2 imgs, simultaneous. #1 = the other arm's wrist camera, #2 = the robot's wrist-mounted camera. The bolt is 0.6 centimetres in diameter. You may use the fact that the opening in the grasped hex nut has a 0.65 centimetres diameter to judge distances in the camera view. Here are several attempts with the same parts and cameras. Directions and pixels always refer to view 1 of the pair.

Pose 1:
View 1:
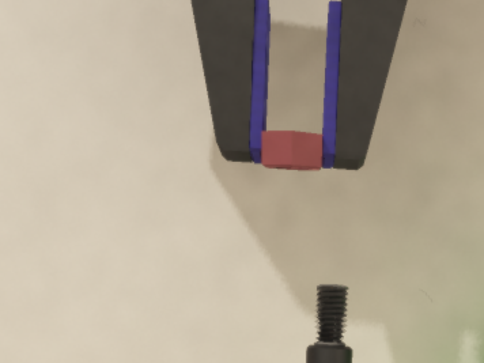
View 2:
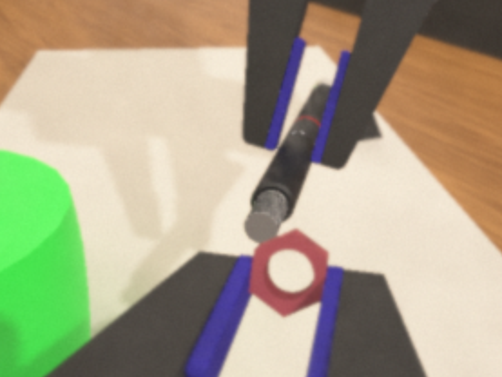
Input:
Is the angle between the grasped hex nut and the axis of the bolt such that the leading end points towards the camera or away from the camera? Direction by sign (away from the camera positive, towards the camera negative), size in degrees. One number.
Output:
17.2

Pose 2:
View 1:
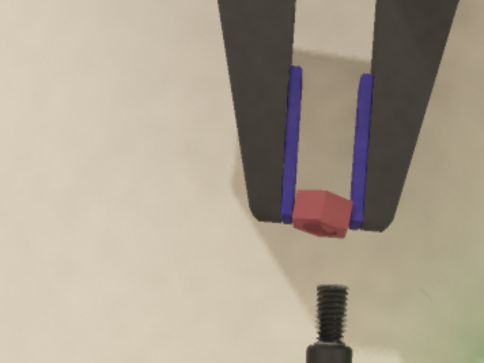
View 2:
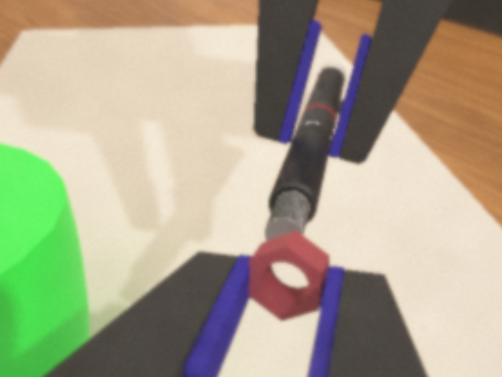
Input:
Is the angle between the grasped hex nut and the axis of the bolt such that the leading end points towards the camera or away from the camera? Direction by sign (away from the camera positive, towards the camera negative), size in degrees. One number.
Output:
-0.6
